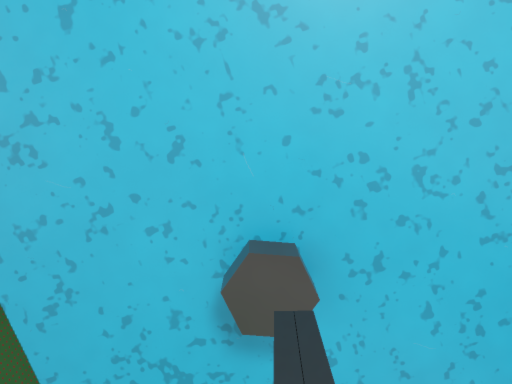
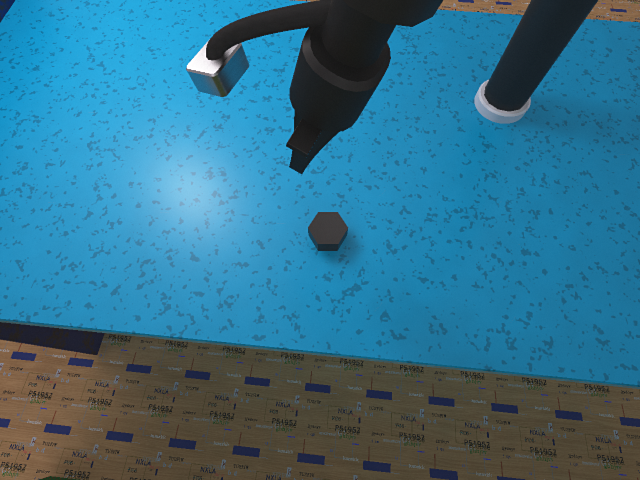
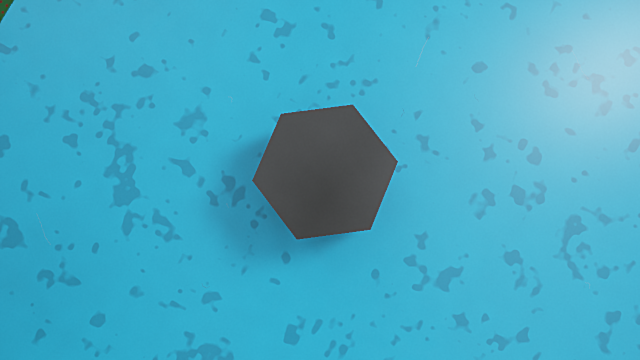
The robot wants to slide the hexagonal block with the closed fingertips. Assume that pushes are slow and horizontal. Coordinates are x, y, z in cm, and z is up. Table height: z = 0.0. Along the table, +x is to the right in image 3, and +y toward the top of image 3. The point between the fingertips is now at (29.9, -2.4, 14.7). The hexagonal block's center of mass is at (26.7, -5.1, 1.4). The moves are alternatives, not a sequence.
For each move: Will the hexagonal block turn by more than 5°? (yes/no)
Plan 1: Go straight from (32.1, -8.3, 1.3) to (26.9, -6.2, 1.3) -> yes
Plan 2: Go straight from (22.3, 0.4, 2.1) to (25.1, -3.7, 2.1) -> no
